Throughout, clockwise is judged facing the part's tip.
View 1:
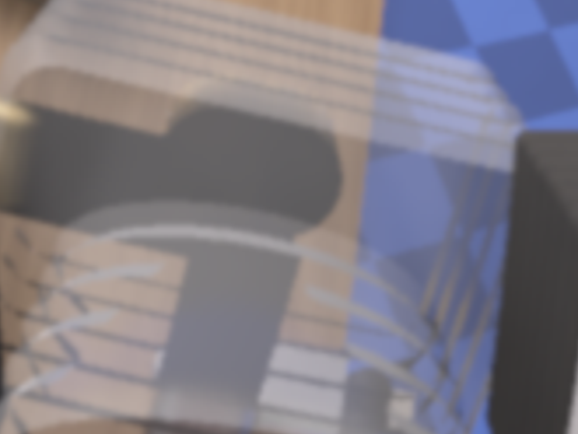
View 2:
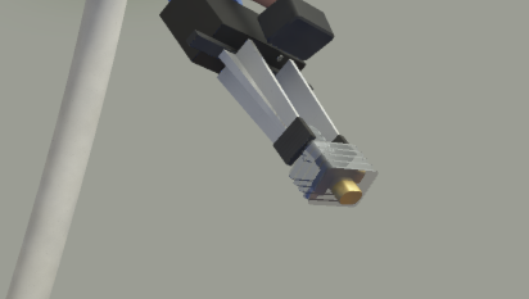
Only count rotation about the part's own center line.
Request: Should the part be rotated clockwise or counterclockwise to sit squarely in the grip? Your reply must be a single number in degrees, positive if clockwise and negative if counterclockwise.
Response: 13
